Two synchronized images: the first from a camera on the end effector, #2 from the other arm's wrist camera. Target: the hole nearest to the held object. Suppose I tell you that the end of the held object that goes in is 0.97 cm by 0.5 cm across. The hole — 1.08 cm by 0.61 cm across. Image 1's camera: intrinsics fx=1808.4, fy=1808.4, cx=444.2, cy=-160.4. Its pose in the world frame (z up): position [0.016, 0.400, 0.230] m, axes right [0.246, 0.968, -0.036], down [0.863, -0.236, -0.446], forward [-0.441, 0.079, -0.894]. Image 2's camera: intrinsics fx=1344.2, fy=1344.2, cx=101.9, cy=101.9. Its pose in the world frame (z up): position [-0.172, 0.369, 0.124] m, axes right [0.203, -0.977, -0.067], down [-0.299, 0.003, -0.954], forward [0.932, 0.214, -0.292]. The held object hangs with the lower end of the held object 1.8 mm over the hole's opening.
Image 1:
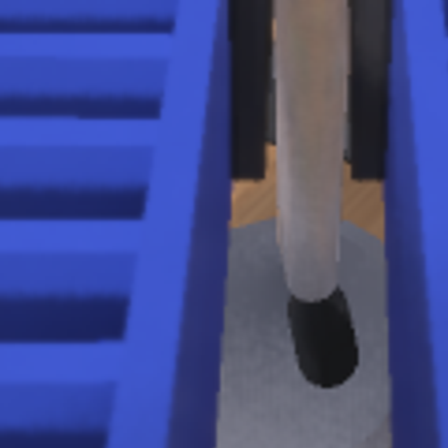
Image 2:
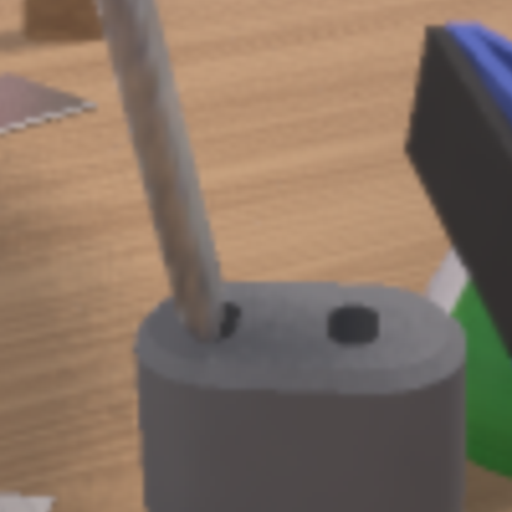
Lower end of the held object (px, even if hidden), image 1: (307, 271)
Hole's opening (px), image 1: (322, 332)
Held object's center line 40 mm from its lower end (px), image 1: (310, 70)
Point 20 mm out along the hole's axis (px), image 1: (301, 287)
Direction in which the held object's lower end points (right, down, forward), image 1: [-0.07, 0.60, 0.80]
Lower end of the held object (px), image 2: (208, 328)
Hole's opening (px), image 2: (213, 320)
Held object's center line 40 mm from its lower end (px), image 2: (131, 20)
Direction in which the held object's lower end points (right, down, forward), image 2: [0.24, 0.89, 0.39]
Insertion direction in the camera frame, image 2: [0.07, 0.95, 0.29]
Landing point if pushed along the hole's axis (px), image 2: (208, 342)
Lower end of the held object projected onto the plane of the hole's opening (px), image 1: (309, 275)
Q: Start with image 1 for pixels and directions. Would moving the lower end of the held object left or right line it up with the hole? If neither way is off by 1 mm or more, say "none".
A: Right
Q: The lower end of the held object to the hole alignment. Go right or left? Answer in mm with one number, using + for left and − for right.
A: -1.6
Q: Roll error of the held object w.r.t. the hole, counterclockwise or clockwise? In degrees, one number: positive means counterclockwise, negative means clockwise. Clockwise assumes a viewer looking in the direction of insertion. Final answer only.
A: -1.0
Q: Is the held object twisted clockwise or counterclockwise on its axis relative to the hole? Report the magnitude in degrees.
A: Clockwise, 1.0°
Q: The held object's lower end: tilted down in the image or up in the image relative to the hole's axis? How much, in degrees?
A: Down, 10.4°
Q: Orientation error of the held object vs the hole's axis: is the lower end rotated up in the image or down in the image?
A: Down
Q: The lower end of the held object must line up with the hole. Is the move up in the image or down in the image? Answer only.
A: Down
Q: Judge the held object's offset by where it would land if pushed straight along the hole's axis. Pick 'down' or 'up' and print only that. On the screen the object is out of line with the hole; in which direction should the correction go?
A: down
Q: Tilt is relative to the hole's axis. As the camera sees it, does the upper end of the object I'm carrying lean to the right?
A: Yes
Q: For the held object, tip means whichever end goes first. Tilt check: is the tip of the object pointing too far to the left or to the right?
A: left
